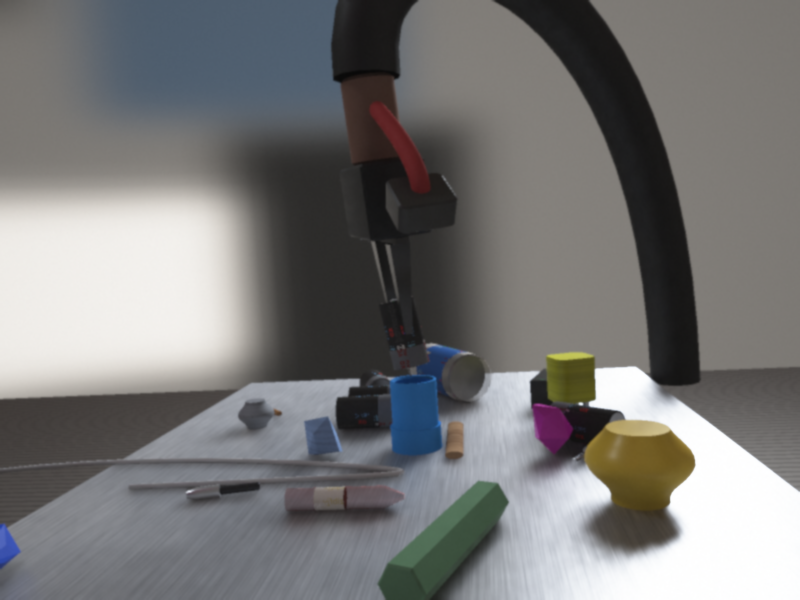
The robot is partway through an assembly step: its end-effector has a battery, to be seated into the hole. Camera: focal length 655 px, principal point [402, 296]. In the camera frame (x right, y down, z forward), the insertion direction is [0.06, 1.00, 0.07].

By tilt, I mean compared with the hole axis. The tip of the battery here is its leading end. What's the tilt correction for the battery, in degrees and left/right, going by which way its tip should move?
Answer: 10° left
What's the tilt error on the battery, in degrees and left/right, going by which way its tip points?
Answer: 10° right
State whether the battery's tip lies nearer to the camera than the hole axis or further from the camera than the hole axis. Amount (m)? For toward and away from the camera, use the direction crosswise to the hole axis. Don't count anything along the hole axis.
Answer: Unclear from this view: probably between 0.005 m nearer and 0.015 m further. I'd look again from closer, or from another side.
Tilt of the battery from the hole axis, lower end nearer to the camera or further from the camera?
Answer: Nearer
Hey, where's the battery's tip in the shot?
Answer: [411, 365]
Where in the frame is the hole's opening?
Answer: [412, 379]
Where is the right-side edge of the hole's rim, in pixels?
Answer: [431, 378]
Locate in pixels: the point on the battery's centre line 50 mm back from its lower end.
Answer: [399, 312]
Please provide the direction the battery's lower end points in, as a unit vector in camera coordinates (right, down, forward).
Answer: [0.23, 0.97, 0.00]
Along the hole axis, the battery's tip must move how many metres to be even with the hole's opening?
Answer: 0.012 m
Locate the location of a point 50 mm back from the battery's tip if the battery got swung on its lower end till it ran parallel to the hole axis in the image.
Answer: [408, 310]
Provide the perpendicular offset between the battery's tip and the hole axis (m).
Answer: 0.004 m
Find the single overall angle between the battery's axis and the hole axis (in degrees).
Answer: 10 degrees
